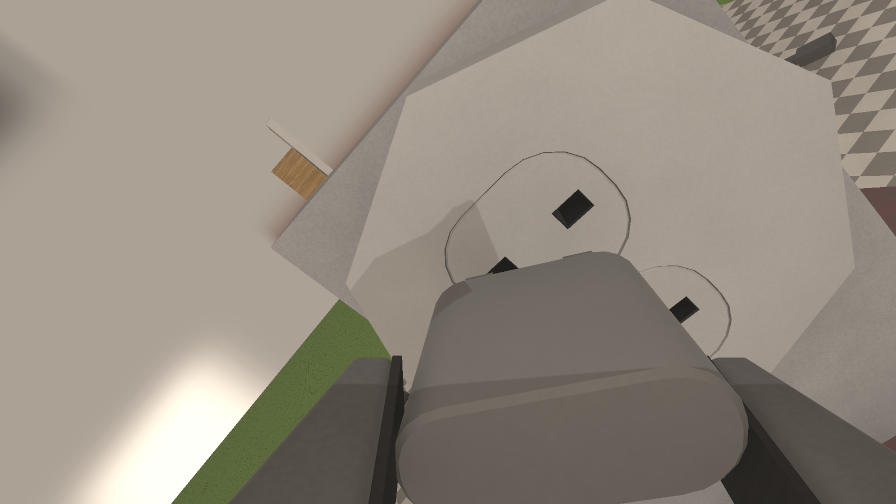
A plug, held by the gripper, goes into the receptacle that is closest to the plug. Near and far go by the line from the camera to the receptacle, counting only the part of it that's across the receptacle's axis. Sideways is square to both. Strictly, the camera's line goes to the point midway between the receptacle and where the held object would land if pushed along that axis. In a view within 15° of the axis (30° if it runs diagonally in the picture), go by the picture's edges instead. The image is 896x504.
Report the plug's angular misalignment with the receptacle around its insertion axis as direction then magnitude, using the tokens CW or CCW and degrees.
CW 32

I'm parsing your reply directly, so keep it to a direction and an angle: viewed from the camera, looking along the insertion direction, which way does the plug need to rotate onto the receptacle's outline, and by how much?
counterclockwise 32°

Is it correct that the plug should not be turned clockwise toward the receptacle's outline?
Yes

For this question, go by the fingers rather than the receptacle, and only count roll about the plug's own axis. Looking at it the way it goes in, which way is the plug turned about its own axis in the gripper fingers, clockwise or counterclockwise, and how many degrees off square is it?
15° counterclockwise

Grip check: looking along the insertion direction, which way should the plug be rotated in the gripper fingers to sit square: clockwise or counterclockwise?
Clockwise

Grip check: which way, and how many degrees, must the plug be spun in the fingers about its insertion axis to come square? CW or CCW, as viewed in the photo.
CW 15°

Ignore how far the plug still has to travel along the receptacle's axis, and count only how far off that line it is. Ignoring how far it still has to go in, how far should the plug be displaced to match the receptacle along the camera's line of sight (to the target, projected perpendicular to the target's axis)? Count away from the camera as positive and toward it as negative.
-4.5 mm

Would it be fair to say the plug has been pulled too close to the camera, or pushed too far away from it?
pushed

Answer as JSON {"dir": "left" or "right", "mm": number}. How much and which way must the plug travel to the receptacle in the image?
{"dir": "right", "mm": 3.6}

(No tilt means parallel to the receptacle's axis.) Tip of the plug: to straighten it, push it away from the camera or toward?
Toward

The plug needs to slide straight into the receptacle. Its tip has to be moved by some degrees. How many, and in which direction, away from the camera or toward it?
9 degrees, toward the camera.

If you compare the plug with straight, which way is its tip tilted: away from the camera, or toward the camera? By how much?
Away from the camera, 9 degrees

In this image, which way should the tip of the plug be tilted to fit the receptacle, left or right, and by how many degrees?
Left, 2 degrees

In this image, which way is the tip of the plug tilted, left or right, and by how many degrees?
Right, 2 degrees
